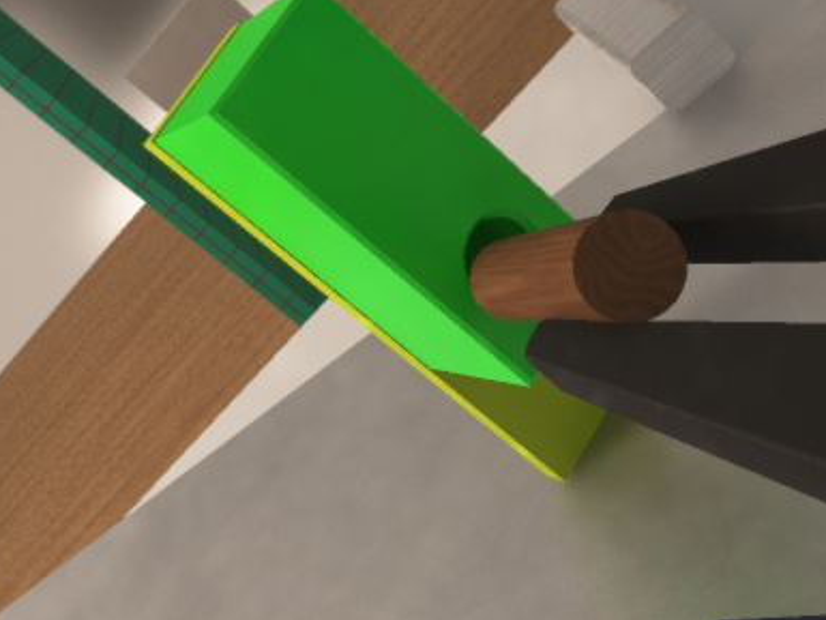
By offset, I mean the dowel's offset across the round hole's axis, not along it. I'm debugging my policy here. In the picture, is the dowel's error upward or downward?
Downward
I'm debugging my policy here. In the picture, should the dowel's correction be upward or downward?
Upward
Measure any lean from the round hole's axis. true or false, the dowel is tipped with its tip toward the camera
false
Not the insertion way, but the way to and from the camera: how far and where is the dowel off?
2 mm too close to the camera
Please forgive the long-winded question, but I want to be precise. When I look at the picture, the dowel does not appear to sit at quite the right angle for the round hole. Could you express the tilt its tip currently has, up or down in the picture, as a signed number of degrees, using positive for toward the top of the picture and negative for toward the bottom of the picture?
-3°
